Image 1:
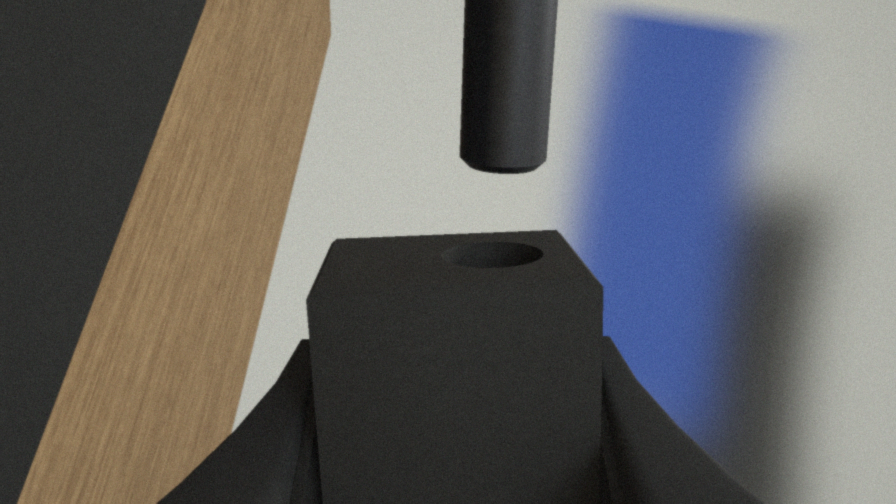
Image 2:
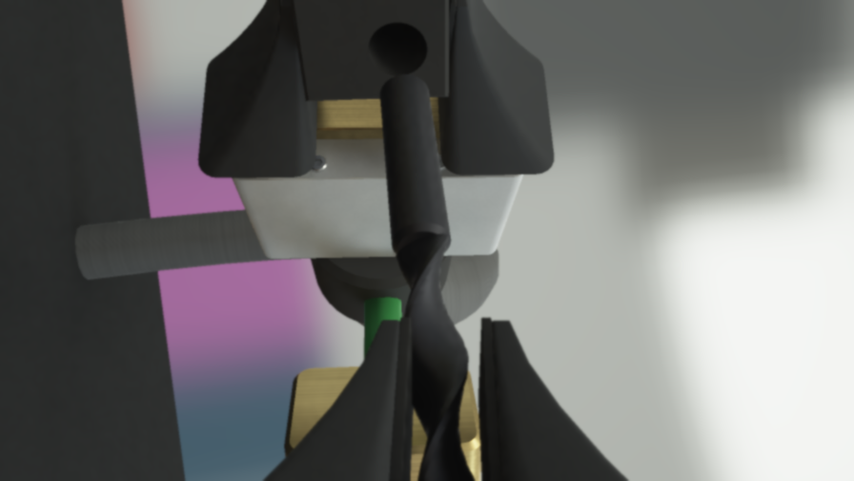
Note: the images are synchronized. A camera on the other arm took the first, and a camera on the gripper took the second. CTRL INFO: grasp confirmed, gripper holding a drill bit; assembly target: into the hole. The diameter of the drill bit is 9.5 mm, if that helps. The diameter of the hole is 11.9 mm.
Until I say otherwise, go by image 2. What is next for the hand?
Tilt the drill bit's back end 3° left and 5° towards the camera, pivoting on its leading end. Shift the drill bit 1.1 mm left and 3.0 mm towards the camera. Then guide it straight in.
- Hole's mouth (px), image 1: (492, 254)
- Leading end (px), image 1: (502, 165)
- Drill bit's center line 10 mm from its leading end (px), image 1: (507, 72)
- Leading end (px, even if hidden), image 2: (404, 91)
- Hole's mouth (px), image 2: (397, 49)
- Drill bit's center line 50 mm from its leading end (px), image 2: (428, 300)
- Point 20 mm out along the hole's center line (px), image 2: (398, 105)
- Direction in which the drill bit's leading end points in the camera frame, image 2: [-0.09, -0.75, 0.65]
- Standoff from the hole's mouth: 10.8 mm
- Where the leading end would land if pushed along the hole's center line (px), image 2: (403, 63)
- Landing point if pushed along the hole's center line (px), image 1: (503, 260)
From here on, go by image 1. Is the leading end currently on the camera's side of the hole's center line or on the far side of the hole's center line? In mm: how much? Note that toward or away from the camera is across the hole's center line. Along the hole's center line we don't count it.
Camera's side, 2.9 mm
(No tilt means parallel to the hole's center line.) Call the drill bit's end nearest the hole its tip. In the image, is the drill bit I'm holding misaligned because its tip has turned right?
No
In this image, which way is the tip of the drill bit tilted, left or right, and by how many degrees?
Left, 4 degrees
